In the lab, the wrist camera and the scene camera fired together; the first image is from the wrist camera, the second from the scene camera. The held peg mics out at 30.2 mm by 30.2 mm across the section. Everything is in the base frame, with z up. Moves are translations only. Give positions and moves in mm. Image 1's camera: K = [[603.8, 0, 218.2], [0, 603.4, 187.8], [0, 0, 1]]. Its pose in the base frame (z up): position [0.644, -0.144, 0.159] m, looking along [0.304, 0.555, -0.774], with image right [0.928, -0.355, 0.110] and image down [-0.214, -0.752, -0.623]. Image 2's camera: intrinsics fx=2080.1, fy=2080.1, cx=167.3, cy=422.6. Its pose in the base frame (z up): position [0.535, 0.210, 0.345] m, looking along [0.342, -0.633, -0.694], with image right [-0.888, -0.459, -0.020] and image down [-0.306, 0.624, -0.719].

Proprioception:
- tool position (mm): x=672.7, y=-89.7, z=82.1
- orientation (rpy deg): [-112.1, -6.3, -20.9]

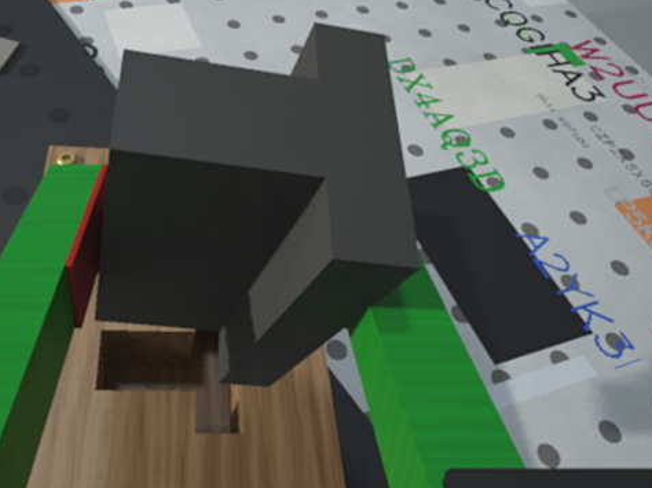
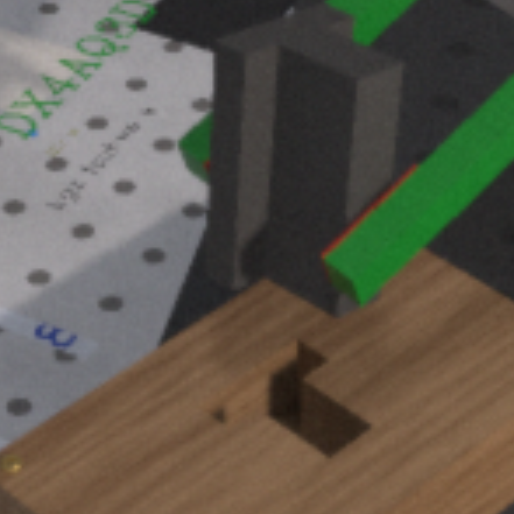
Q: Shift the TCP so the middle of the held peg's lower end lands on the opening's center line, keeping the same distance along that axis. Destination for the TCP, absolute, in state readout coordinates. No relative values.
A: x=672.3, y=-87.3, z=82.1
